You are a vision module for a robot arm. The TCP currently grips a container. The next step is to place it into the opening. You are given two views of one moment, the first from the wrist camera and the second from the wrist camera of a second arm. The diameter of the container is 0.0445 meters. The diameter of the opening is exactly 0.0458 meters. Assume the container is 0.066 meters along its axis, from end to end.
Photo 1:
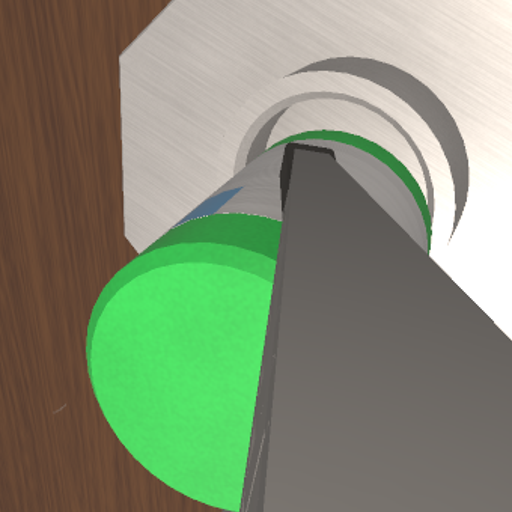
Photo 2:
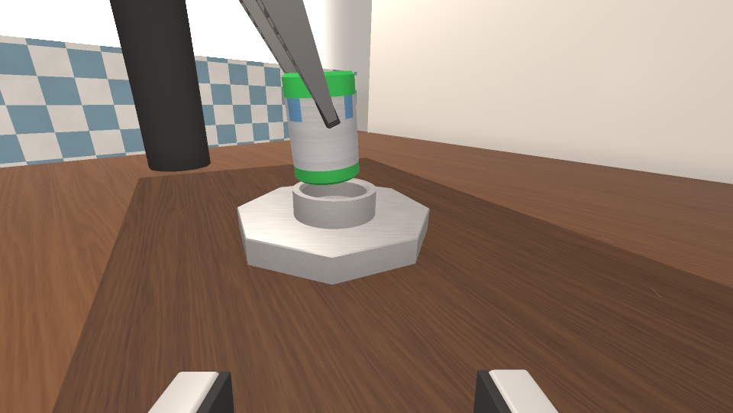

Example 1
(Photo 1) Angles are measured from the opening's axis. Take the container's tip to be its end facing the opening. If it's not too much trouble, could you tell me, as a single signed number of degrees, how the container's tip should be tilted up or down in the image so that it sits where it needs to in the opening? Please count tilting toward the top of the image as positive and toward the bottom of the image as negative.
+1.5°
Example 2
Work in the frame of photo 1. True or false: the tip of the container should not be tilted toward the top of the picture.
False
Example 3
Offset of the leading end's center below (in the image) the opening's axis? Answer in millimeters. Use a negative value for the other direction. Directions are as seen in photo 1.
3.0
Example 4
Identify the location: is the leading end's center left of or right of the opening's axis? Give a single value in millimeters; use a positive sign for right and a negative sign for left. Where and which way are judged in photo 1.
4.0
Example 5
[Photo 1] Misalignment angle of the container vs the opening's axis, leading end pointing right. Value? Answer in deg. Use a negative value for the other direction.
-5.6
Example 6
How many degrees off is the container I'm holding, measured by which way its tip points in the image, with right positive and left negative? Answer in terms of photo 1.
-5.6°
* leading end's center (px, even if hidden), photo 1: (332, 225)
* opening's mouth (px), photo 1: (328, 196)
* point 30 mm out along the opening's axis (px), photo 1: (277, 247)
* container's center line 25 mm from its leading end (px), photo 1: (301, 272)
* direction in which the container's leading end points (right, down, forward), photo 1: [0.29, -0.34, 0.90]
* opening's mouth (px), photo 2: (334, 187)
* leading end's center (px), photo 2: (327, 174)
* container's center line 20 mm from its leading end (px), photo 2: (325, 146)
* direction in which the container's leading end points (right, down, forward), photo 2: [0.04, 0.91, 0.41]
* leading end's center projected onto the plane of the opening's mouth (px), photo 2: (327, 187)
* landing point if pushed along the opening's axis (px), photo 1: (344, 211)
